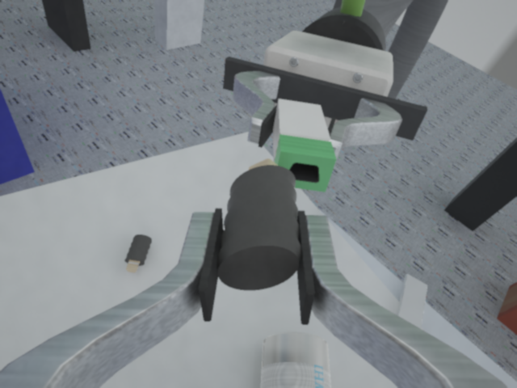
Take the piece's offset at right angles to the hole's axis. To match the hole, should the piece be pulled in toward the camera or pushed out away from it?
Pushed out
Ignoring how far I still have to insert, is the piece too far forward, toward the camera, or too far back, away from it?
It's too far forward.
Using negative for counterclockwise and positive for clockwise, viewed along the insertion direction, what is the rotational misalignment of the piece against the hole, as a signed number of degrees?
-38°
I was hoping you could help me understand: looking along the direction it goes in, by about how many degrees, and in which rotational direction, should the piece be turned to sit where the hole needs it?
38° clockwise
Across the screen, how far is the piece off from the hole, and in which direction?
13.3 mm to the left
